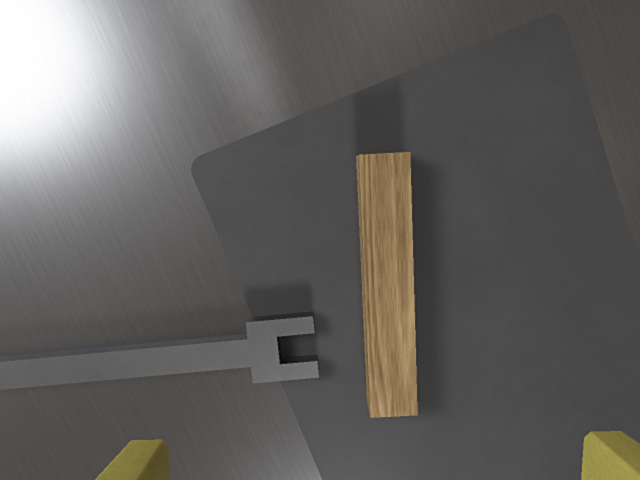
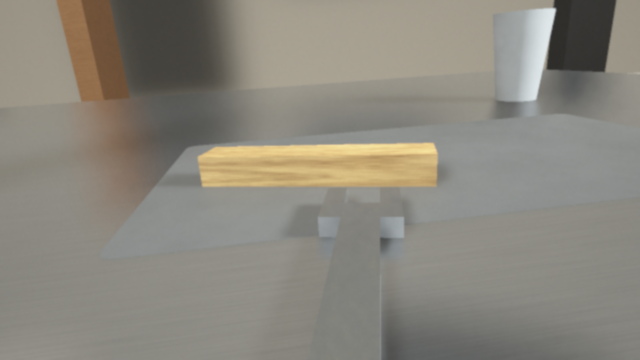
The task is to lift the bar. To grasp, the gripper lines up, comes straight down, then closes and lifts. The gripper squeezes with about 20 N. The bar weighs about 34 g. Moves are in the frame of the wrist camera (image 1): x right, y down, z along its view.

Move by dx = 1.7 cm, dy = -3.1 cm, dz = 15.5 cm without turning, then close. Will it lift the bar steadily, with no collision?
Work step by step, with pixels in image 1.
Open fingertips: (299, 264) and (447, 262)
Their height above the table: 0.6 cm
Way in: clear.
The fingers overlap it by 1.2 cm from their tips.
Width at the pads: 2.4 cm
Once gripped, the pads press on it head-on.
Weight: about 34 g
Center of mass: (386, 285), 1.1 cm horizontally from the middle of where it's gripped
The pads can hold that.
Answer: Yes.

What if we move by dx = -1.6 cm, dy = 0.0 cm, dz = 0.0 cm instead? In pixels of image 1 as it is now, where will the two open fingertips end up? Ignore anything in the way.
(85, 476) and (497, 468)

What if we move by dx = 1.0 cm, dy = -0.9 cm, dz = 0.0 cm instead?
(224, 426) and (636, 418)

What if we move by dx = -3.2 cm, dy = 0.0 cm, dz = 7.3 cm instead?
(144, 367) and (368, 363)

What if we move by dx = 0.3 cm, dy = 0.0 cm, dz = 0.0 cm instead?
(184, 476) and (596, 468)
